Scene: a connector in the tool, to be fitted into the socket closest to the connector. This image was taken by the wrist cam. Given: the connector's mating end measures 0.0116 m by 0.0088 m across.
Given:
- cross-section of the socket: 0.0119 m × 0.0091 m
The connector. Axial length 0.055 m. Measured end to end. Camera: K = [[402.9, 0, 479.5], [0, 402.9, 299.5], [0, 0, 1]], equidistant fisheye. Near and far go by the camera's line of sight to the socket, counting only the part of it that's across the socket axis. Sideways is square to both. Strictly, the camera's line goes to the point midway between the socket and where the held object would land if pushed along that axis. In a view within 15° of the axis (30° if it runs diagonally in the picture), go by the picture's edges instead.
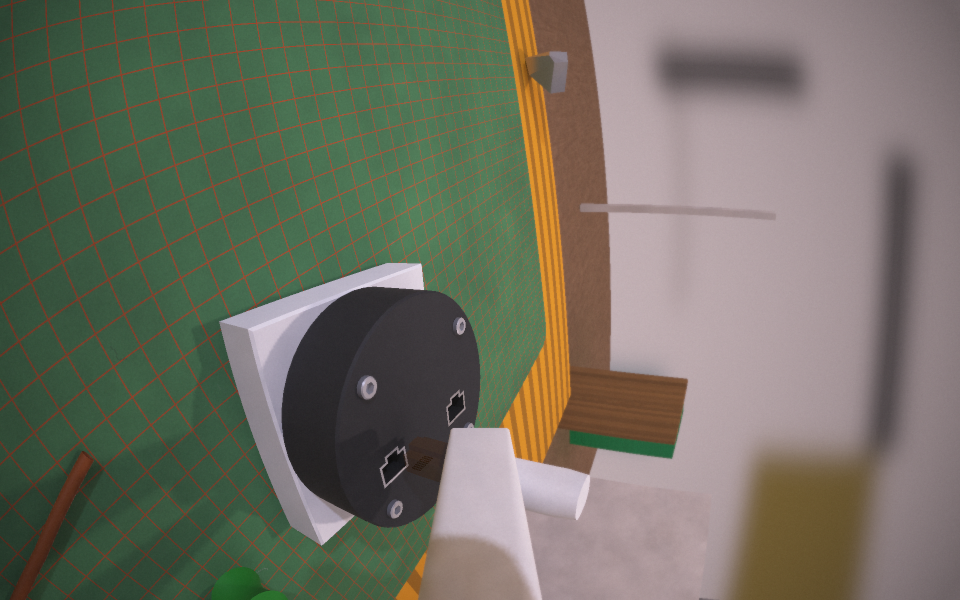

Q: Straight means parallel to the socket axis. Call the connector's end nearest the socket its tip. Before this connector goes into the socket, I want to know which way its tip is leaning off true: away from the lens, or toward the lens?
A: Away from the lens

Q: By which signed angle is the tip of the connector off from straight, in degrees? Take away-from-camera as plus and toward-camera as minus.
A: +2.5°

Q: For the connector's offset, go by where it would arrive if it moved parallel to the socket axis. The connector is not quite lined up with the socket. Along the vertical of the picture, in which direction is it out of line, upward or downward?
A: Upward

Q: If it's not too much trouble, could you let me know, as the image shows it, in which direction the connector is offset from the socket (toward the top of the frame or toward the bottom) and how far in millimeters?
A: Toward the top of the frame, 6.5 mm

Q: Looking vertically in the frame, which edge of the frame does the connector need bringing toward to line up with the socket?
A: The bottom edge
